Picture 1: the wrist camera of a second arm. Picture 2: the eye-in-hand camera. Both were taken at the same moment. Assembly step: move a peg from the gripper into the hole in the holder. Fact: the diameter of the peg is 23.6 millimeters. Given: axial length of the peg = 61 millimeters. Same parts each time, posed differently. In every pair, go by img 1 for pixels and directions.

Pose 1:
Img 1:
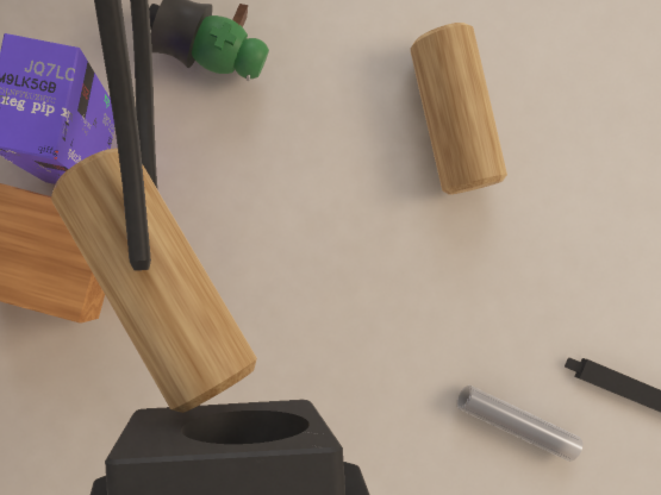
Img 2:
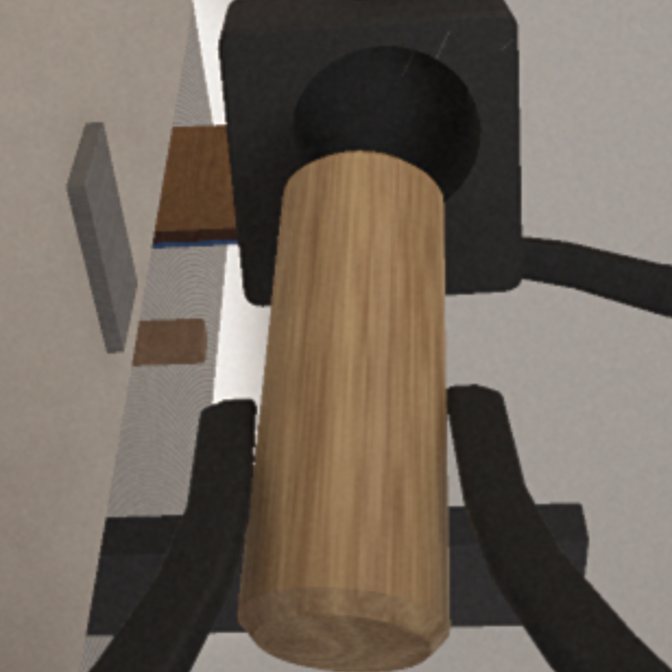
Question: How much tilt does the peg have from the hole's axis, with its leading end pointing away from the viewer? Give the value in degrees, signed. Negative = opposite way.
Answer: -7
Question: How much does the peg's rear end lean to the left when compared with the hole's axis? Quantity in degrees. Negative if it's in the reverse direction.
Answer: +27
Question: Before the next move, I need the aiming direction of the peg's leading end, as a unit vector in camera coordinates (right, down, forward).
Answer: [0.51, 0.86, -0.10]

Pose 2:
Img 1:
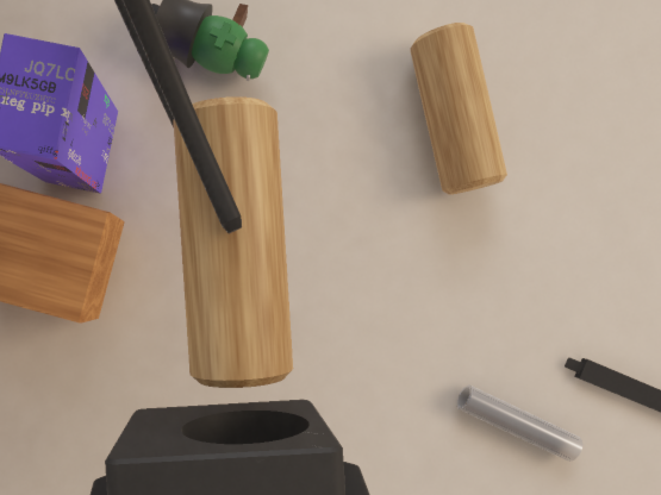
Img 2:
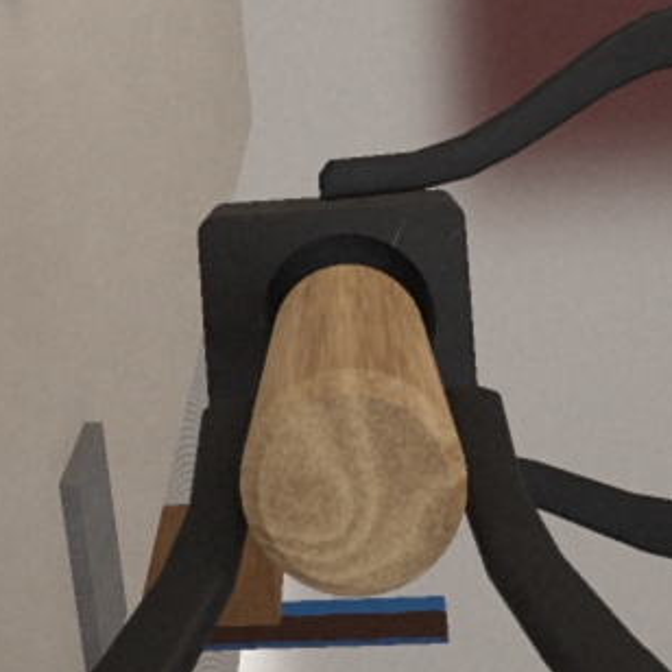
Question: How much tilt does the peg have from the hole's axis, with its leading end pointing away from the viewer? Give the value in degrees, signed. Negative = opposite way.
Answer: 0
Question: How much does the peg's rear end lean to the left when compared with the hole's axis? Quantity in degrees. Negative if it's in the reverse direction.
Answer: 0
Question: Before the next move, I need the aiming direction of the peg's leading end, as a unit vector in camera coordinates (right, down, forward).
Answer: [0.06, 1.00, 0.02]
